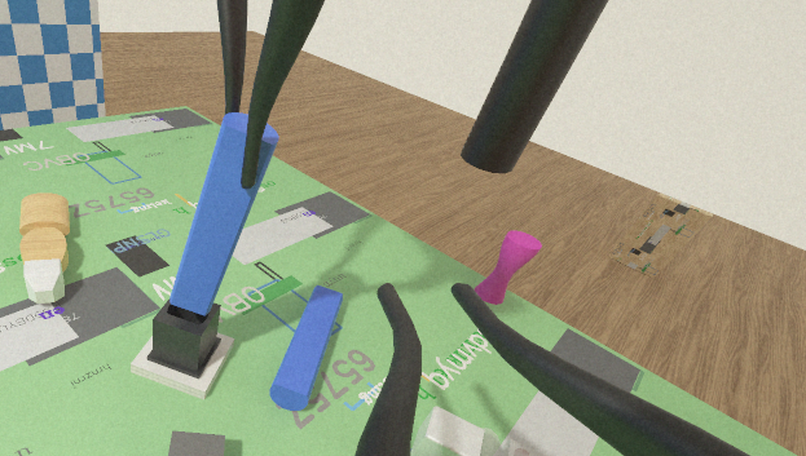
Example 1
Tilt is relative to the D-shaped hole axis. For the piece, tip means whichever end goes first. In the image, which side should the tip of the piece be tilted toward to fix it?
Right
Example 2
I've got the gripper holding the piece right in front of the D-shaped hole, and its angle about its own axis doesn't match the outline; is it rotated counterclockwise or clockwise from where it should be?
It's rotated 11.5° counterclockwise from where it should be.
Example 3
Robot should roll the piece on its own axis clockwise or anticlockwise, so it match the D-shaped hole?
clockwise
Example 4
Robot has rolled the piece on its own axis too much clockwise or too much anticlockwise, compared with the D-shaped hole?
anticlockwise
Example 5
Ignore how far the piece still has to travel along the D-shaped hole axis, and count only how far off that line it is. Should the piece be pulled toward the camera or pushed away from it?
pushed
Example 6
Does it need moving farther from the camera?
Yes.
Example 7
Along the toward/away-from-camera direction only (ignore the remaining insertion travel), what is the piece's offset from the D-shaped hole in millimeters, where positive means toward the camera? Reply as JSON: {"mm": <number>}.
{"mm": 3.0}
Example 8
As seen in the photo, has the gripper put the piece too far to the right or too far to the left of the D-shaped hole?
It has put it too far to the right.
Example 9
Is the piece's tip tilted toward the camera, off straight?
No.
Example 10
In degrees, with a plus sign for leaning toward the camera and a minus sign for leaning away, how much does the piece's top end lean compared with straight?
+5.2°
